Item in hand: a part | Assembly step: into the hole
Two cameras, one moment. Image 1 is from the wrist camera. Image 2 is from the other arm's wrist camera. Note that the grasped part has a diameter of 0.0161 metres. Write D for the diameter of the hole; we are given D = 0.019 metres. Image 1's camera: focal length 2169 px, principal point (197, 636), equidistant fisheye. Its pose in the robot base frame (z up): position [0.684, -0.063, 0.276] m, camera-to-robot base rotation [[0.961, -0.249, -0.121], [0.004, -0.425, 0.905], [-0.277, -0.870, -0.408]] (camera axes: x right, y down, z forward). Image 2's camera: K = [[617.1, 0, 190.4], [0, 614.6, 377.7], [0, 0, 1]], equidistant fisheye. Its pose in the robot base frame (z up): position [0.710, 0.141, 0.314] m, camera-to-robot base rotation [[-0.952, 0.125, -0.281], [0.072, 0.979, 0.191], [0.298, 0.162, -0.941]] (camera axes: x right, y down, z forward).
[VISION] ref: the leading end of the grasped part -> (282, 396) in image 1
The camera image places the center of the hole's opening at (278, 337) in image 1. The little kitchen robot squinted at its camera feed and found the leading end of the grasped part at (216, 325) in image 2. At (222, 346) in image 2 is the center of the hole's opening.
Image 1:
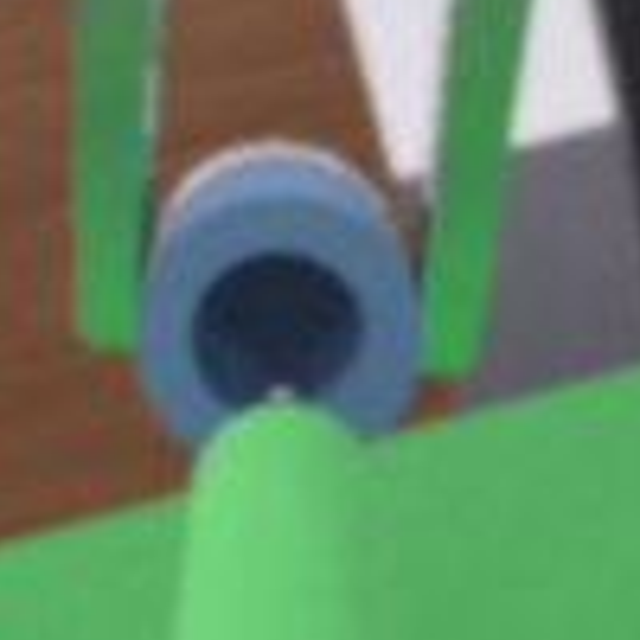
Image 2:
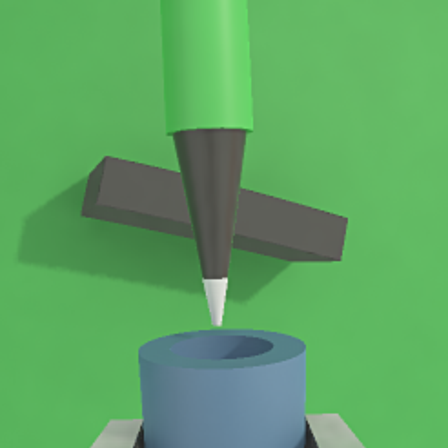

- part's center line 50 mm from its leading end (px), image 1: (286, 535)
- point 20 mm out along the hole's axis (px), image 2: (218, 237)
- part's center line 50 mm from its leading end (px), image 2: (206, 64)
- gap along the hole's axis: 0.3 cm
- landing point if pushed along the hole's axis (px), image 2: (217, 339)
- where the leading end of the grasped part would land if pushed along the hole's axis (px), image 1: (282, 390)
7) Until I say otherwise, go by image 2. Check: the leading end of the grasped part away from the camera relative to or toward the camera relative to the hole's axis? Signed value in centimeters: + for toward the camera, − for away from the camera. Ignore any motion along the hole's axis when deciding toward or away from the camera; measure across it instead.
-0.6
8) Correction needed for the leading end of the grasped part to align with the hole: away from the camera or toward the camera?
toward
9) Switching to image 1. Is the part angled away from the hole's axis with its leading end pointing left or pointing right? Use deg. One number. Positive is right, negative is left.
0
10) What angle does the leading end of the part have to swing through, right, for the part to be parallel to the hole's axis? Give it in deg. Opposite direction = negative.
0
